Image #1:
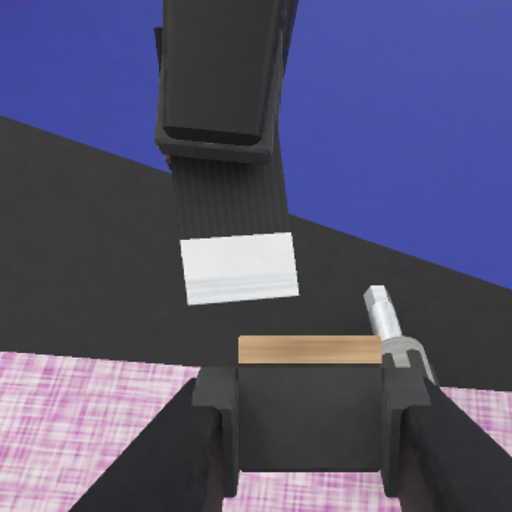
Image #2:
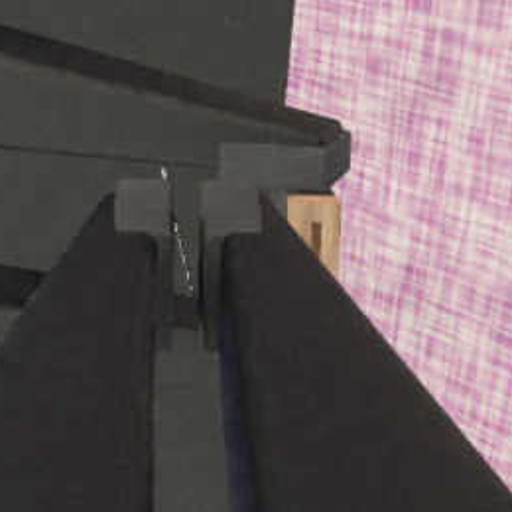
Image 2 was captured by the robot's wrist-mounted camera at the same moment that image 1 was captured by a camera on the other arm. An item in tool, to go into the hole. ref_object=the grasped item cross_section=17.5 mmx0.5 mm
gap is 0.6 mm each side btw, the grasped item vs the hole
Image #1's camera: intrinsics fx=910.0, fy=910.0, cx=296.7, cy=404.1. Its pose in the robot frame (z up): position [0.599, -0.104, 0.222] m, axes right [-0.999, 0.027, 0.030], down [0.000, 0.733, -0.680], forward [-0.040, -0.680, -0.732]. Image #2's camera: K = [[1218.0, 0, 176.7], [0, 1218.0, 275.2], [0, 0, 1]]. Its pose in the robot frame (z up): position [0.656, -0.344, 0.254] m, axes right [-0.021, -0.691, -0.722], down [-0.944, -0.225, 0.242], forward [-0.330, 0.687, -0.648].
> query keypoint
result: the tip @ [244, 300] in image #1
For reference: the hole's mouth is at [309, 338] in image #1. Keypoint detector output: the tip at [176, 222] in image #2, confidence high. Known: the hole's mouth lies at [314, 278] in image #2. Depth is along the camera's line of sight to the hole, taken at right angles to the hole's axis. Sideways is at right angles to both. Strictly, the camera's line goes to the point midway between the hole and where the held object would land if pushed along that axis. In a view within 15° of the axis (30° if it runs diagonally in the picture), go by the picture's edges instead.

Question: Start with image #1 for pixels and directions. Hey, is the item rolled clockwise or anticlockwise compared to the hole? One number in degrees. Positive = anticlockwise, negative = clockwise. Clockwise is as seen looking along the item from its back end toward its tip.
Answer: 14
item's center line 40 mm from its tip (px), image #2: [190, 276]
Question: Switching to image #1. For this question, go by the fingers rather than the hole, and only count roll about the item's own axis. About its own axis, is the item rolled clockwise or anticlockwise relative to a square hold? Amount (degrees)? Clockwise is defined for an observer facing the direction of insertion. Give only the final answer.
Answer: anticlockwise, 15°
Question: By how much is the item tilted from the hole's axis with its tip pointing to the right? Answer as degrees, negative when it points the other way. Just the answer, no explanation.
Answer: 7
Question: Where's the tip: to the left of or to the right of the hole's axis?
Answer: left
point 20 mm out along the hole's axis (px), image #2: [338, 323]
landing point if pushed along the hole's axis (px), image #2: [174, 217]
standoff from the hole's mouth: 2.9 mm
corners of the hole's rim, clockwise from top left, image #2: [311, 223], [322, 223], [316, 332], [306, 332]
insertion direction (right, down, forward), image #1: [0.00, 1.00, -0.06]
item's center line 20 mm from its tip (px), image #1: [228, 172]
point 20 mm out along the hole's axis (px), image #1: [309, 228]
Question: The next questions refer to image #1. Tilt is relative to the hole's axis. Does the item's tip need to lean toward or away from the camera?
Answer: It needs to lean toward the camera.
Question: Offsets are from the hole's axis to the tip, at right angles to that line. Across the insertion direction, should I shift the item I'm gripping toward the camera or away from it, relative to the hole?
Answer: I should shift it away from the camera.
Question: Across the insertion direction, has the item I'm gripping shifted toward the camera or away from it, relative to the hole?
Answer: It has shifted toward the camera.
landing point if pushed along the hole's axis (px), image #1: [244, 318]
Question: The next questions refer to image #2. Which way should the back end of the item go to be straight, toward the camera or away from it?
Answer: Away from the camera, by 7°.
